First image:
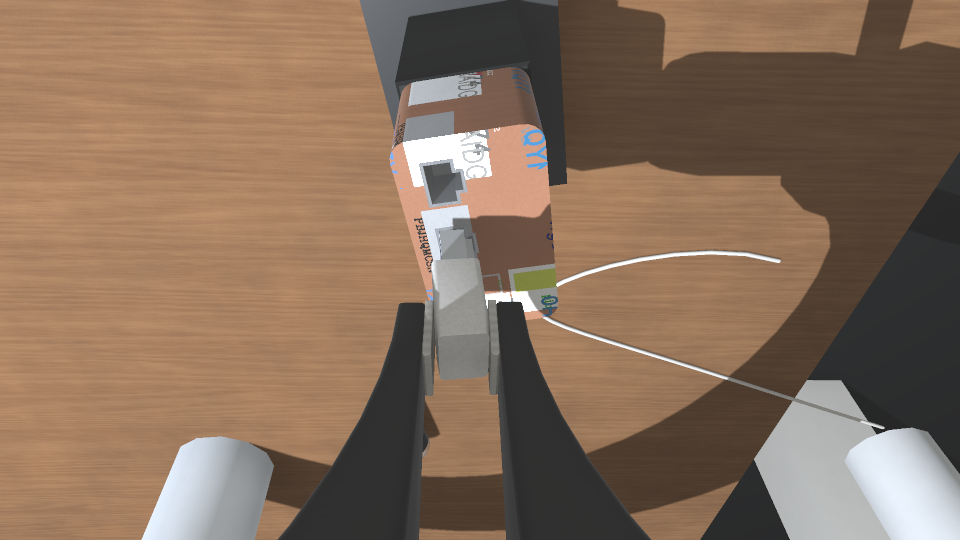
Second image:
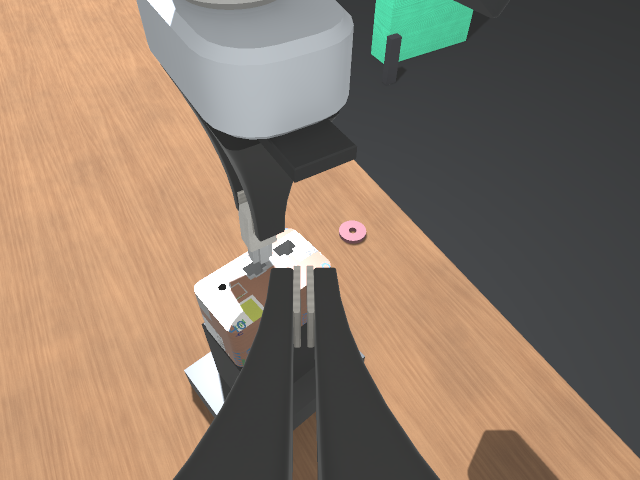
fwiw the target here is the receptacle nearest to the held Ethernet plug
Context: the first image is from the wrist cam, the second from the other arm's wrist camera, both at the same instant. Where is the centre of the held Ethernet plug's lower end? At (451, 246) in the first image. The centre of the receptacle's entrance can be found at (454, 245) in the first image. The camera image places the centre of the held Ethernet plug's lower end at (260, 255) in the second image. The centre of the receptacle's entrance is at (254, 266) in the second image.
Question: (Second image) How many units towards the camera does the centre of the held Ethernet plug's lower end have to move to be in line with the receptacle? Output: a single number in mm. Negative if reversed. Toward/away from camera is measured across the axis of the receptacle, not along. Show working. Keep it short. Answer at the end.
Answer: The second image: tip at (260, 255), receptacle at (254, 266)
The first image: tip at (451, 246), receptacle at (454, 245)
Let g be the gap along the axis, d the offset away from the second image's camera, and s the offset to the right in the second image
s ≈ 4.2 mm
In the second image it looks 5.6 mm out along the axis: 0.62 g + 0.79 d - 0.01 s = 5.6
In the first image it looks 0.1 mm out along the axis: 0.62 g - 0.26 d - 0.74 s = 0.1
Solving: g = 6.1 mm, d = 2.3 mm
Final answer: 2.3
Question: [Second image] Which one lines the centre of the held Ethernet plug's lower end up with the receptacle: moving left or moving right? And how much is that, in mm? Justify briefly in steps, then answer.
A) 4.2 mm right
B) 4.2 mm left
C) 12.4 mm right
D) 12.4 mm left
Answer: Tip at (260, 255), receptacle at (254, 266)
Gap along the axis ≈ 6.3 mm
Pushed straight in, it lands at (261, 262)
Its miss has a component of 7.5 px right
Scale that way ≈ 1.78 px/mm
Offset = 7.5 / 1.78 = 4.2 mm
Final answer: B
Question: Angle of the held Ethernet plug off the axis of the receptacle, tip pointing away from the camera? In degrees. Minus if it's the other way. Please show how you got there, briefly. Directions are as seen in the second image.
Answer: If it were straight, the held Ethernet plug would be seen about 39° from end-on
It's seen about 36° from end-on
Its rear end leans 39 - 36 = 3° closer to the camera, so its tip points farther from the camera
Final answer: 3
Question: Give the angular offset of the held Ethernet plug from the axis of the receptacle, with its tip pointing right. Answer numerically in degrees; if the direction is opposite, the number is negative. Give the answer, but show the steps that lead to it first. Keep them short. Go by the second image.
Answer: Tip at (260, 255)
10 mm back along its center line: (259, 245)
If it were straight, that would be at (258, 244)
The difference has a component of 0.6 px right
At about 1.86 px/mm, that's 0.6 / 1.86 = 0.3 mm
Its rear end leans asin(0.3 / 10) = 2° that way, so its tip points left
Final answer: -2
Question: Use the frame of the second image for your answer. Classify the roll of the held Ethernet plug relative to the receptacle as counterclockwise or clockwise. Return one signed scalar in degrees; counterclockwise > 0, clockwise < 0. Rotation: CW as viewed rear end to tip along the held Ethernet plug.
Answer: -9
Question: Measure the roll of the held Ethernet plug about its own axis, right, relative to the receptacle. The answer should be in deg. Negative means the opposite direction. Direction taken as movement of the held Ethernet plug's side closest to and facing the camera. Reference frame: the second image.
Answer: -9
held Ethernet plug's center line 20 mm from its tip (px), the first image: (457, 294)
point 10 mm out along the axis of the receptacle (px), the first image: (454, 267)
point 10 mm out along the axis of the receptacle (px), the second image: (252, 255)
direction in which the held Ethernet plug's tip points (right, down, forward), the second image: [-0.05, 0.61, 0.79]
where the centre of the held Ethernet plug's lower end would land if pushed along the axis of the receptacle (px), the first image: (451, 232)
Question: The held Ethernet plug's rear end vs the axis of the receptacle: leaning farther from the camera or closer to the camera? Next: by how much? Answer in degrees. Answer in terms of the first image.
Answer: 1 degree closer
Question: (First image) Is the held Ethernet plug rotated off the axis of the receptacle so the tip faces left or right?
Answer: left
